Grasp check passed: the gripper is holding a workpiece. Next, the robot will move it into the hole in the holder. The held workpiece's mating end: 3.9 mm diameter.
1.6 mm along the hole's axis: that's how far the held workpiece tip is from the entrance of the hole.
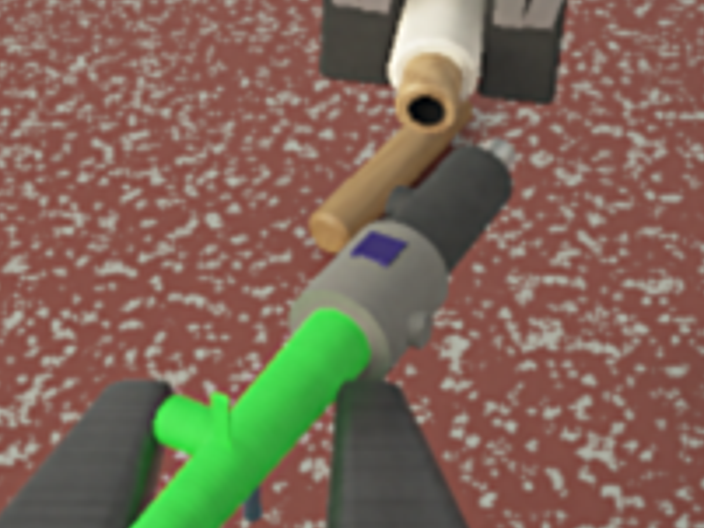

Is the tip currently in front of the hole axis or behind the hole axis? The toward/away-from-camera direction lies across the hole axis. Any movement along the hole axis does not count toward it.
behind

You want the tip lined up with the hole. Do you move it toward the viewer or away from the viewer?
toward

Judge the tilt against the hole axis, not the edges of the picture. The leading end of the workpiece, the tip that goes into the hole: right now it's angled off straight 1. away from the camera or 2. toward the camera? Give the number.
1

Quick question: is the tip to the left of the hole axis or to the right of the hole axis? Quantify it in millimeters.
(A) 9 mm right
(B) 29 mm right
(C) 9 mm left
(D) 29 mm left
A

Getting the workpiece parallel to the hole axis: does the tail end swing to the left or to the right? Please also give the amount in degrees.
right, 21 degrees
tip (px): [500, 153]
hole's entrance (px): [426, 111]
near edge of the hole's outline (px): [428, 94]
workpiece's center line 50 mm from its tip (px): [233, 461]
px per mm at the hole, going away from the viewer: 7.3
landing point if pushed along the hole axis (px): [501, 144]
